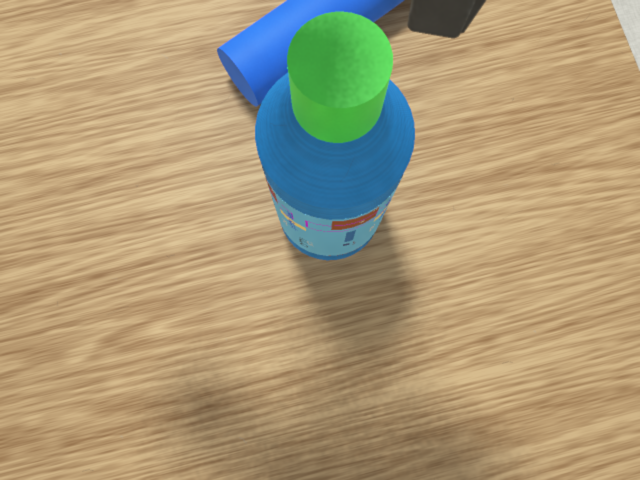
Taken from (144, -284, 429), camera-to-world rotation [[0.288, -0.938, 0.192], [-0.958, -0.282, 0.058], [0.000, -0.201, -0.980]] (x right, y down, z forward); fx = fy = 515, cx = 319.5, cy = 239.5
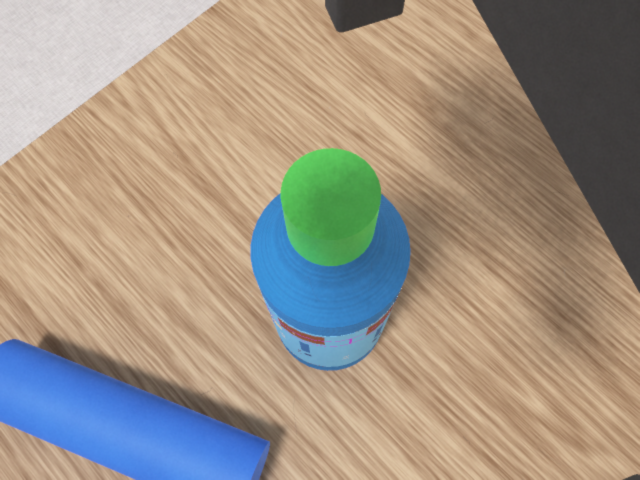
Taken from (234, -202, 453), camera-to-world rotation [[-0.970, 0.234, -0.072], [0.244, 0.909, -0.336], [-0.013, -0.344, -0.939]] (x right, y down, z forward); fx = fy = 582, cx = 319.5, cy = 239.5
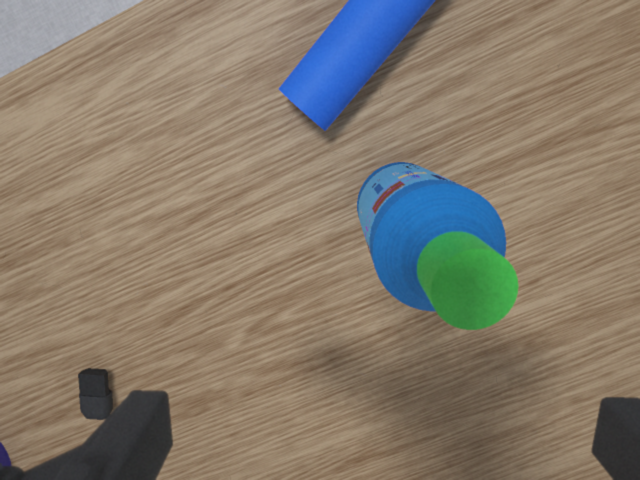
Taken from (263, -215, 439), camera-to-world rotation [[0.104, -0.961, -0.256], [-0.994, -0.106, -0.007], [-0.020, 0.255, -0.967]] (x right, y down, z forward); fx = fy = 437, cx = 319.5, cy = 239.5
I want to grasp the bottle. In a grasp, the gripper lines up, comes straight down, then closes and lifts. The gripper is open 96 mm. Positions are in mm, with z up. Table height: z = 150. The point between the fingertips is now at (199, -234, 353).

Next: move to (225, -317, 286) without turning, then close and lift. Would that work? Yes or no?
No

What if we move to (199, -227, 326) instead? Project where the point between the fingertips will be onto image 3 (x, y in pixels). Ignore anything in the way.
(343, 357)

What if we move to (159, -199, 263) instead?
(266, 358)

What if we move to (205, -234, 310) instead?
(368, 318)

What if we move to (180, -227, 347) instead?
(338, 466)

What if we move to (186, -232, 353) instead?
(363, 467)

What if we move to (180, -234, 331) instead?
(363, 428)
